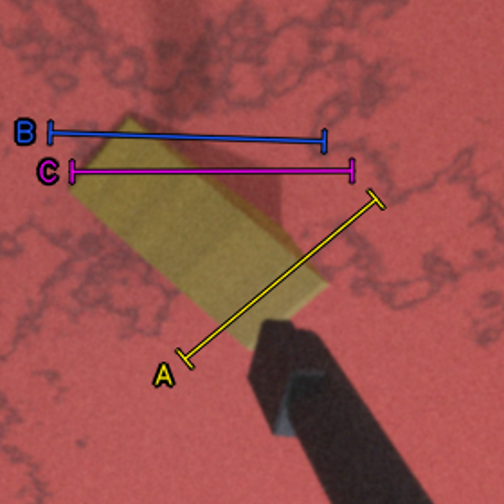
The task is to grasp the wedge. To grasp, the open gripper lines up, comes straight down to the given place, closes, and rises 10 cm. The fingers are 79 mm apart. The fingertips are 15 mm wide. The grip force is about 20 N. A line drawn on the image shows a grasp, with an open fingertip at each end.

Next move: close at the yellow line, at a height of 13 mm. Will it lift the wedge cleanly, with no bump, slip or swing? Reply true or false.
true
